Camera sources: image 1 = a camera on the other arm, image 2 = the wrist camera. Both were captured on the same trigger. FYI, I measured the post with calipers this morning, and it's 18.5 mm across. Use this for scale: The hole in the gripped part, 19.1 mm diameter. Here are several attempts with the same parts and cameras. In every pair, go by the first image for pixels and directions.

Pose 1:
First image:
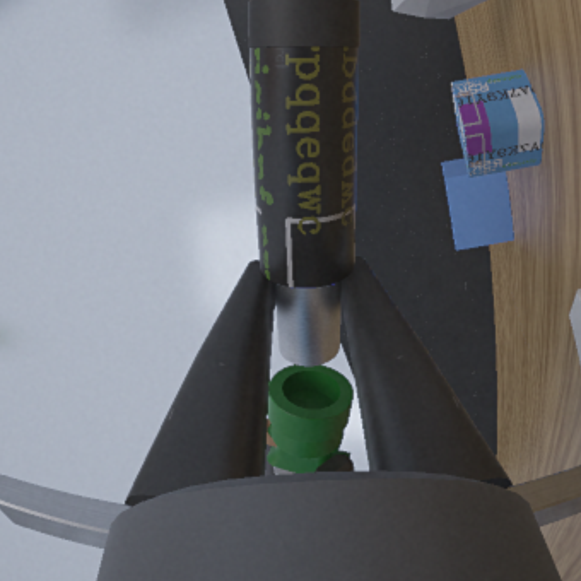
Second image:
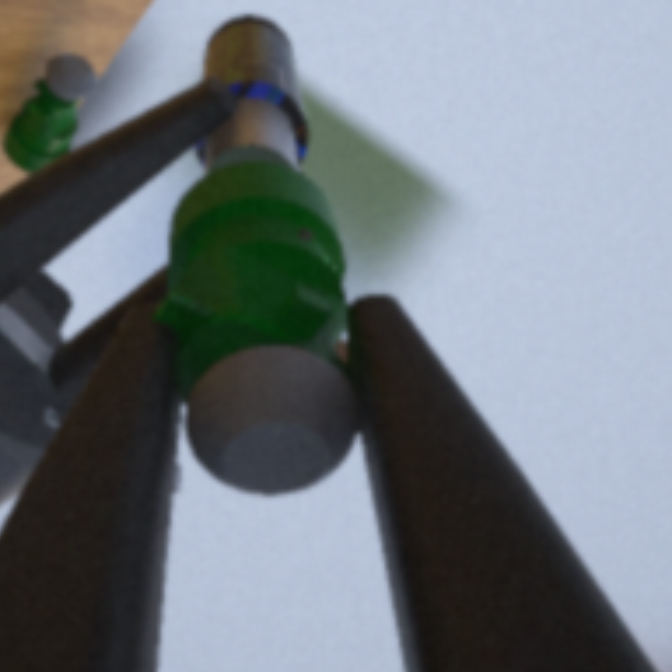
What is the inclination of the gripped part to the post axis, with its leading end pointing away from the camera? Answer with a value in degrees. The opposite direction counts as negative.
2
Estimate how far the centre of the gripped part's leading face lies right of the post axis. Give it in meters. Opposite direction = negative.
0.000
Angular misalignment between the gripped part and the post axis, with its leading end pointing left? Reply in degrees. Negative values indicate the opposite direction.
-6
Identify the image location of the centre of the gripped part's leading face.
(311, 389)
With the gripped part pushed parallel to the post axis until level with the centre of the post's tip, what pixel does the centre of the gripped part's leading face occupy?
(309, 345)
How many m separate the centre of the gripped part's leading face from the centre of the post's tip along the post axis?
0.019 m

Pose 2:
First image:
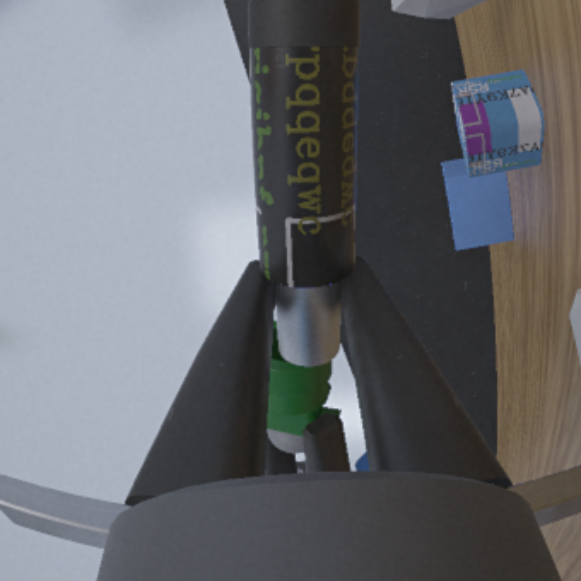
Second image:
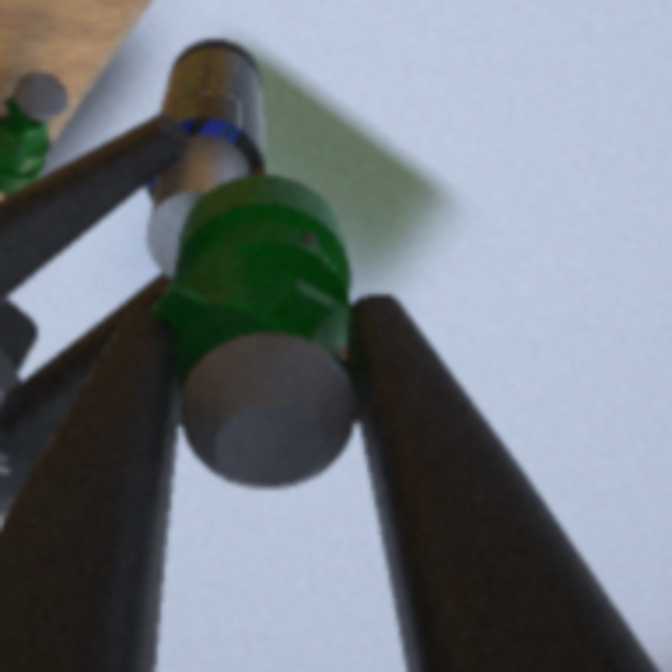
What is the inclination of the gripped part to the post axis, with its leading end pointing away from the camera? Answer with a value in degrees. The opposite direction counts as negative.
0
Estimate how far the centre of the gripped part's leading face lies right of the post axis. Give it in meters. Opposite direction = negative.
-0.006
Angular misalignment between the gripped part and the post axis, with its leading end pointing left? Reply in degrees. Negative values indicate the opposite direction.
0
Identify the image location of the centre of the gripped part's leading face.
(289, 342)
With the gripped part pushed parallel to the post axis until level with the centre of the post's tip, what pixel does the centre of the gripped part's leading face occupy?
(288, 329)
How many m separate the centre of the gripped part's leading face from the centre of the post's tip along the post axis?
0.006 m

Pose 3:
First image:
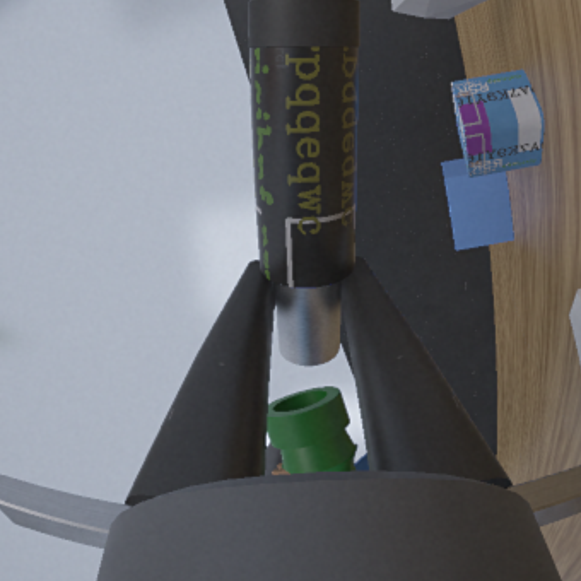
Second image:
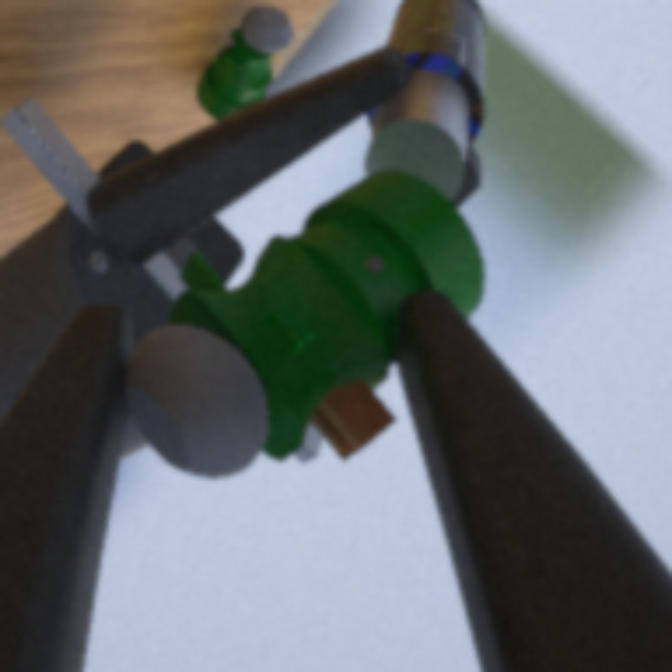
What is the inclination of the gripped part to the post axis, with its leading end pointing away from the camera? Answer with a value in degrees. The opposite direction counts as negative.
31
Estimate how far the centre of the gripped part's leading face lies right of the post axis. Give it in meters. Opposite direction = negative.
-0.004
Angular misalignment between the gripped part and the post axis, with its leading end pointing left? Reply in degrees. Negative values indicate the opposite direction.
15
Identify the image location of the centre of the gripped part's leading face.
(299, 401)
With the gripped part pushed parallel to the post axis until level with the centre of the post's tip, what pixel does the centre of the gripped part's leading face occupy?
(296, 347)
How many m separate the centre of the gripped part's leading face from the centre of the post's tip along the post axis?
0.024 m

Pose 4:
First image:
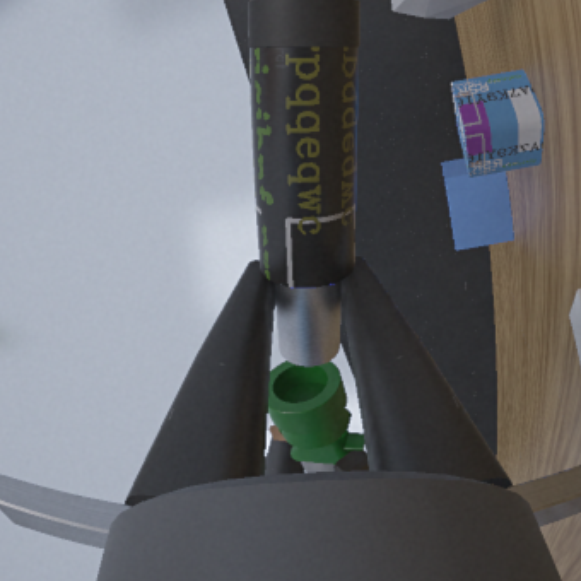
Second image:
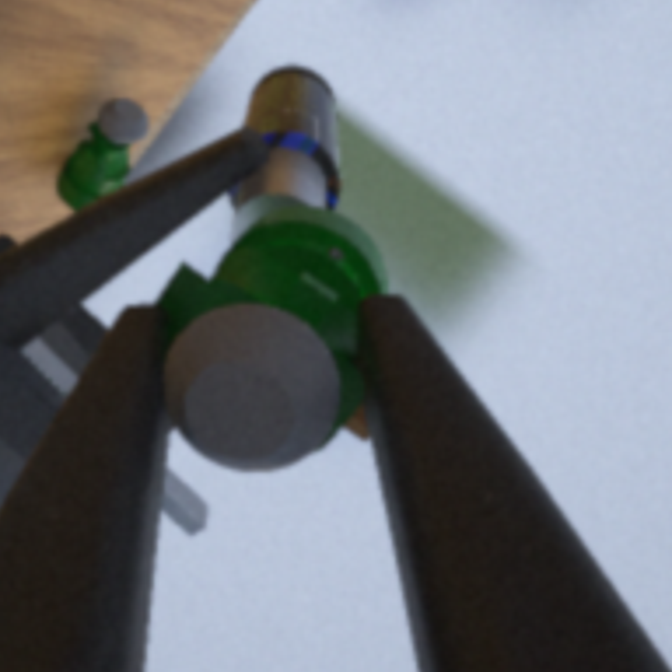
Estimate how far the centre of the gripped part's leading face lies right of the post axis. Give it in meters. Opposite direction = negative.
-0.004
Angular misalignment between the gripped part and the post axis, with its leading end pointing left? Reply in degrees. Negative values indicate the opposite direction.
12
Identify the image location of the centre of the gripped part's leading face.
(299, 382)
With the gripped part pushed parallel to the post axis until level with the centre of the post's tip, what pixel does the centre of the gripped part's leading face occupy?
(297, 337)
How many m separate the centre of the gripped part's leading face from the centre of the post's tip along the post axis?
0.020 m

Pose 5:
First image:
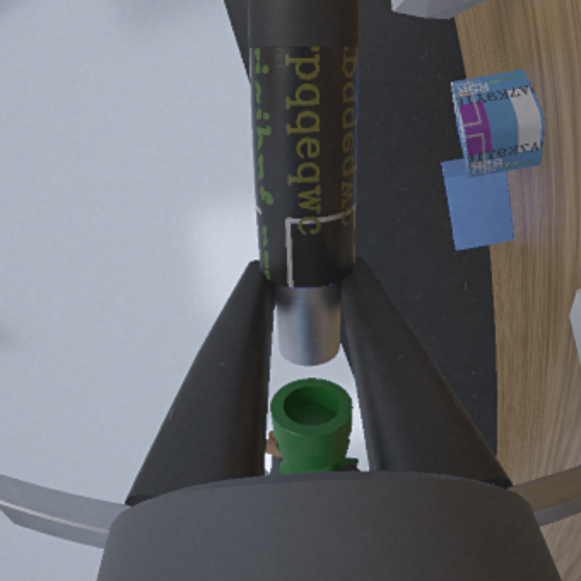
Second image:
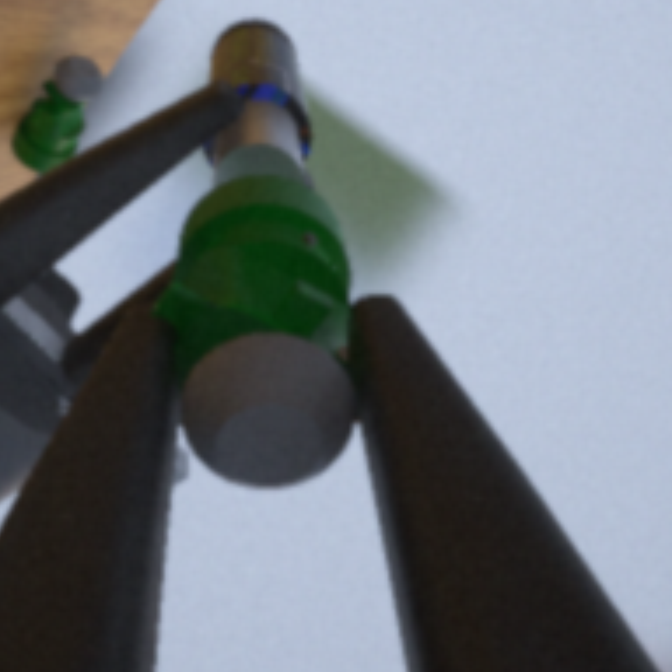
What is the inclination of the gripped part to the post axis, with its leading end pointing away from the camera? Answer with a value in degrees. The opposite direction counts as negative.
0
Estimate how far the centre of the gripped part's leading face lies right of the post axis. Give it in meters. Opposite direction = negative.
0.000
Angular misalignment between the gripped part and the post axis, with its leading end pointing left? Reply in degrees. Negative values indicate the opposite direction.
0
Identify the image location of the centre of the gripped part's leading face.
(311, 405)
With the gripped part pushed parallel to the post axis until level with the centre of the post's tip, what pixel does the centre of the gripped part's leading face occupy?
(309, 346)
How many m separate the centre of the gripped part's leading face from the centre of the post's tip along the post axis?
0.027 m
